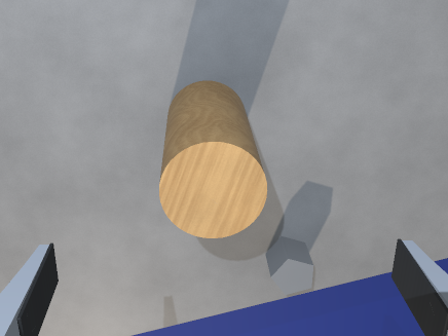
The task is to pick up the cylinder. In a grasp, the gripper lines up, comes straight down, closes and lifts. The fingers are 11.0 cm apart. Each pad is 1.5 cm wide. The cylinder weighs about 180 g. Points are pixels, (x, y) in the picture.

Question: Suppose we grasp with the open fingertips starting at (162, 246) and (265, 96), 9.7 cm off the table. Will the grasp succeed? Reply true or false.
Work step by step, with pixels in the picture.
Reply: Way in: clear.
The fingers overlap it by 2.2 cm from their tips.
Width at the pads: 5.6 cm
Once gripped, the pads press on it head-on.
Weight: about 180 g
Center of mass: (209, 149), 0.0 cm horizontally from the middle of where it's gripped
The pads can hold that.
Answer: true
